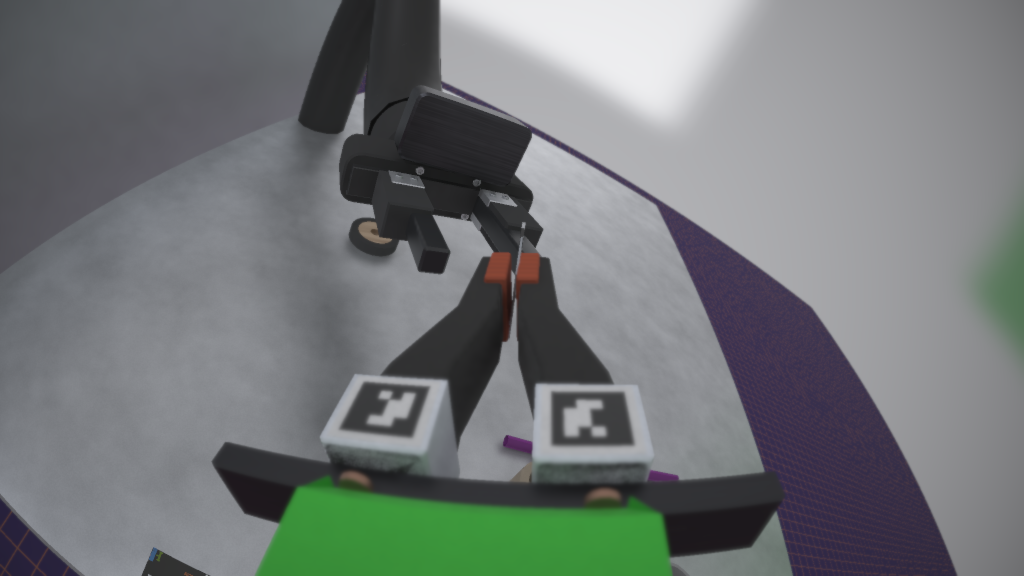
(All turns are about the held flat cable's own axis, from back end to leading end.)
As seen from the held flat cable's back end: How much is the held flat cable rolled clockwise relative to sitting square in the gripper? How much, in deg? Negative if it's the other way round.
7
